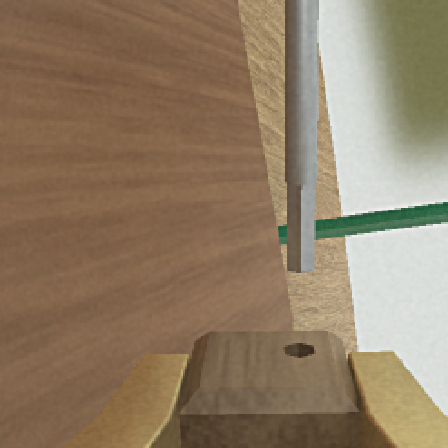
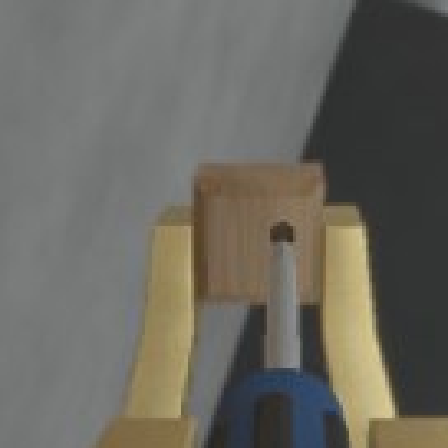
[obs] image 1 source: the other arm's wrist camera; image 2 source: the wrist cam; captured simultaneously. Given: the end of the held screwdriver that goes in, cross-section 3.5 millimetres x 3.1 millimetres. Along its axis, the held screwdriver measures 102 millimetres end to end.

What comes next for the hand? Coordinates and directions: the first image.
It's lined up and straight, so guide it straight in.
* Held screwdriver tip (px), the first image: [300, 268]
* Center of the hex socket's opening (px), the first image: [299, 350]
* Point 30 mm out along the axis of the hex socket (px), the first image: [301, 92]
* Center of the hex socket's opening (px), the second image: [282, 234]
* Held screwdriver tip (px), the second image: [282, 252]
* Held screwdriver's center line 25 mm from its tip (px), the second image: [282, 304]
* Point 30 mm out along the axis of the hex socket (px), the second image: [282, 292]
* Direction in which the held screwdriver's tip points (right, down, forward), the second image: [-0.04, -0.33, 0.94]
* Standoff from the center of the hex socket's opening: 10.2 mm
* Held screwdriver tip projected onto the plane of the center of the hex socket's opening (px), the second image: [282, 234]
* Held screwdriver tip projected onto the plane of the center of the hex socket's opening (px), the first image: [299, 350]
